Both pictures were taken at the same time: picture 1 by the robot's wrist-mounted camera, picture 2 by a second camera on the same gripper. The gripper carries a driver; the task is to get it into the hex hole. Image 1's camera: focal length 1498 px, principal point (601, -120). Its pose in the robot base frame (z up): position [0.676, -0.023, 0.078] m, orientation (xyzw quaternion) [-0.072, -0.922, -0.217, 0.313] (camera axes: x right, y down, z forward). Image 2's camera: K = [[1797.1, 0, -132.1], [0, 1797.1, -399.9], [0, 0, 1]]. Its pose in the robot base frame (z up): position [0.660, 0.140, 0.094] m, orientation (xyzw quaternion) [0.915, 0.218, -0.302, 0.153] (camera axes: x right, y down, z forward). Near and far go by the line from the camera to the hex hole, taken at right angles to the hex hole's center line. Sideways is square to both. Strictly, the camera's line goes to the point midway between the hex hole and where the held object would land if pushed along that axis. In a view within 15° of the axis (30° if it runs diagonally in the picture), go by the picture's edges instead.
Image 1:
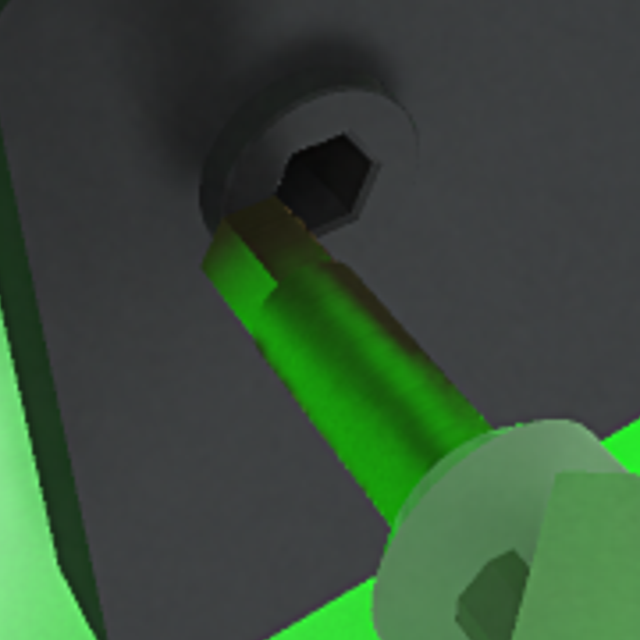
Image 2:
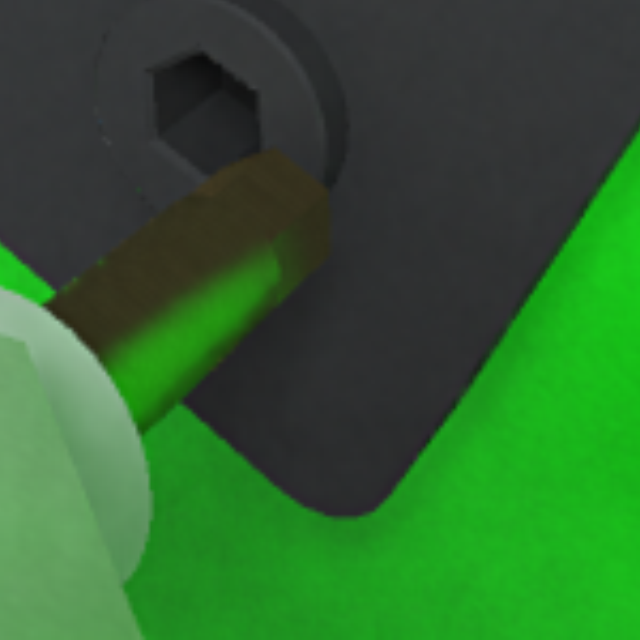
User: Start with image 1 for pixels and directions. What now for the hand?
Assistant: Swing the driver's rear end 2.3° toward the camera, pivoting on its tip. Move the driver 7 mm right and 4 mm away from the camera. Then guide it straight in.
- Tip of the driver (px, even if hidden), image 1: (249, 240)
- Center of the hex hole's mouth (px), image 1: (325, 187)
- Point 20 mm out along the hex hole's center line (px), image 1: (448, 316)
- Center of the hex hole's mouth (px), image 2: (202, 118)
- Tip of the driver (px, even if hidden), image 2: (280, 206)
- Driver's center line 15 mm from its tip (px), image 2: (180, 292)
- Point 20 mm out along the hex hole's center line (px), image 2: (58, 230)
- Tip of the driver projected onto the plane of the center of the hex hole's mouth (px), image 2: (295, 192)
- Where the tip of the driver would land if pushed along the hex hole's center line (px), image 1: (236, 224)
